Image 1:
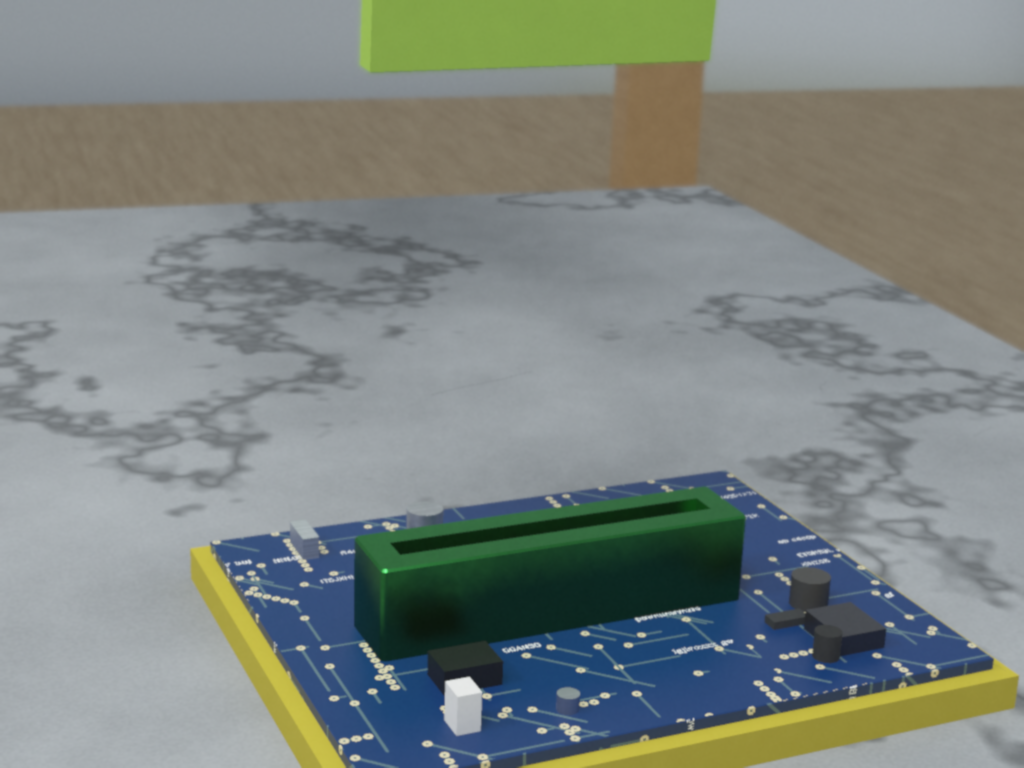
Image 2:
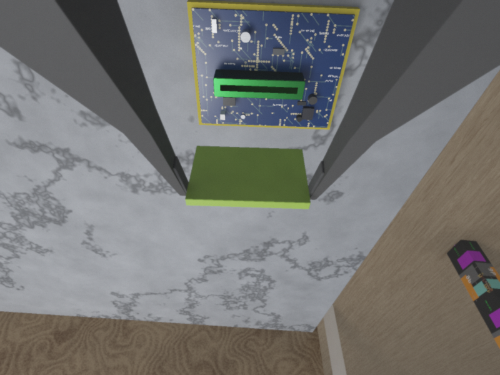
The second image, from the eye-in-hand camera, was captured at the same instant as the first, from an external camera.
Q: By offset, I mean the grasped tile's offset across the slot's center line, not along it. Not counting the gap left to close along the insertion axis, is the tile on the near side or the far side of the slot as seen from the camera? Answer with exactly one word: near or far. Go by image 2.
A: near
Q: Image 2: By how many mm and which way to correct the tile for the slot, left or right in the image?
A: 6 mm right
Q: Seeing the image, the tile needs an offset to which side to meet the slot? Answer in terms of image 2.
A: The right
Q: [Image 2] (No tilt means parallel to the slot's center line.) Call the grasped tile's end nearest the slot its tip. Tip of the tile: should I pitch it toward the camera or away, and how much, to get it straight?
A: Away, 4.4°
